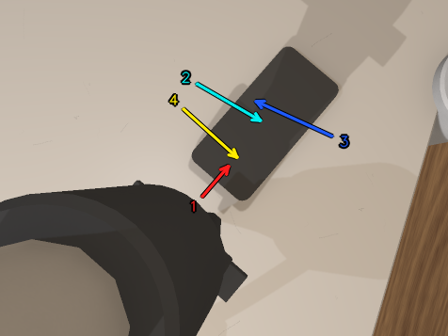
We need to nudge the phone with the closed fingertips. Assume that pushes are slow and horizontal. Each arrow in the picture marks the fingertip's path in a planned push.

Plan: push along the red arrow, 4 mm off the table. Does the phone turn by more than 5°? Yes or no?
No
